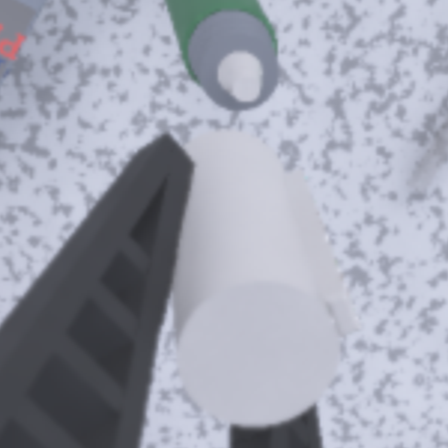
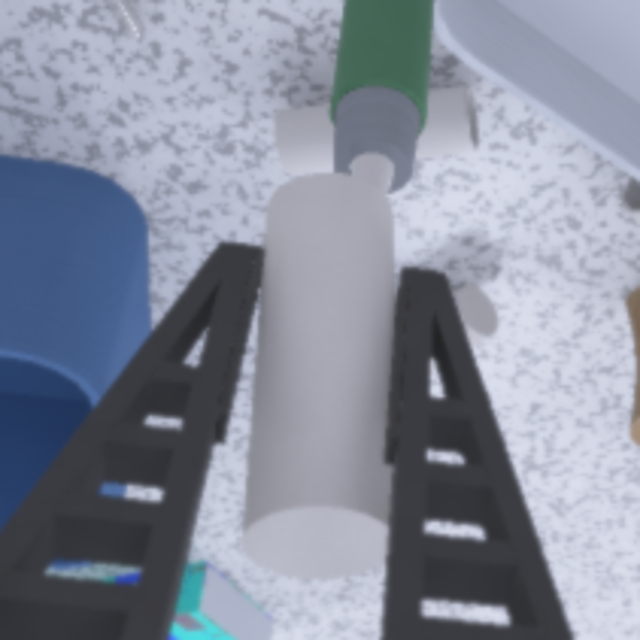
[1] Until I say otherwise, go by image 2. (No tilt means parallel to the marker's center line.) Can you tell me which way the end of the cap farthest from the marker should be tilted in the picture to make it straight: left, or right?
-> Left

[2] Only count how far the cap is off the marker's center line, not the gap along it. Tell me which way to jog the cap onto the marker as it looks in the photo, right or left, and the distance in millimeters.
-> Right, 4.9 millimeters

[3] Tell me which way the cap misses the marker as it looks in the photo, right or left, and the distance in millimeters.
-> Left, 4.9 millimeters

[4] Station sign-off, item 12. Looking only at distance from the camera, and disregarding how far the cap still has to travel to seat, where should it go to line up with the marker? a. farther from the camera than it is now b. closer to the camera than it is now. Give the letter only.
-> a

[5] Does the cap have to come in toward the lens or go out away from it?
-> out
